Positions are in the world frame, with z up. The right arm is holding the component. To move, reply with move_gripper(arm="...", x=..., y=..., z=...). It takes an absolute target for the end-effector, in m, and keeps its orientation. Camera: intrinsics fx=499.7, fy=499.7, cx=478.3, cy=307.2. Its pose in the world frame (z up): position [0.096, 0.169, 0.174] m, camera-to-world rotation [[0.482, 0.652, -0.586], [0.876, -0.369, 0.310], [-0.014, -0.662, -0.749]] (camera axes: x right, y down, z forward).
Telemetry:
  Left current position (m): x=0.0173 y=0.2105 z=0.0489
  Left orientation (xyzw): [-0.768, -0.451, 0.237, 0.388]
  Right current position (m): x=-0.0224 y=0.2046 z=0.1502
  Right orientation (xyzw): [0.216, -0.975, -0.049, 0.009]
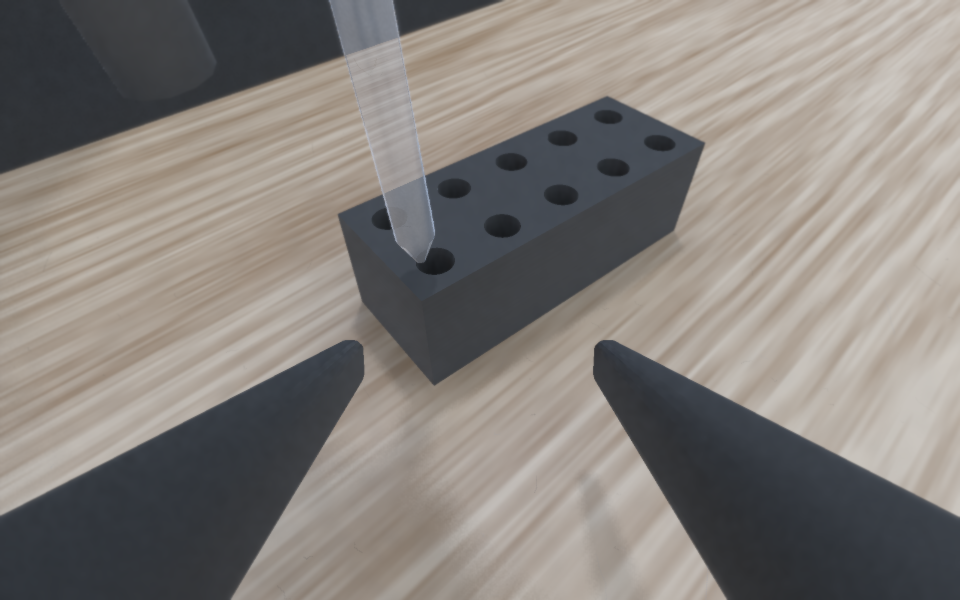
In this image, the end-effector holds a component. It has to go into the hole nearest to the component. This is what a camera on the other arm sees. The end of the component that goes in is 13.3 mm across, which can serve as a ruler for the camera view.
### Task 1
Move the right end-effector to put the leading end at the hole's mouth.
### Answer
move_gripper(arm="right", x=-0.0240, y=0.2105, z=0.1455)
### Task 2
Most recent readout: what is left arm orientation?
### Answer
[-0.768, -0.451, 0.237, 0.388]
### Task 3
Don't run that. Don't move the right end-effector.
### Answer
move_gripper(arm="right", x=-0.0224, y=0.2046, z=0.1502)
